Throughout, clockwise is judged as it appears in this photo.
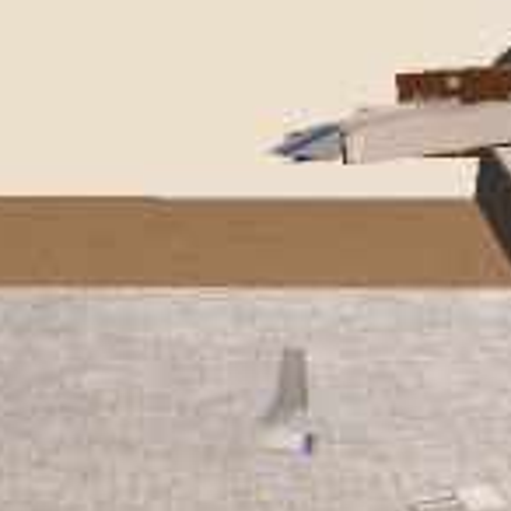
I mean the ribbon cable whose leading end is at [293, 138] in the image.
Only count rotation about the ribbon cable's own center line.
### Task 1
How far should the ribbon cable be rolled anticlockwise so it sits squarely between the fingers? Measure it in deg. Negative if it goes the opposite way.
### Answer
-23

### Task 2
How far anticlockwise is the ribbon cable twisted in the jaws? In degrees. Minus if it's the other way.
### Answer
23
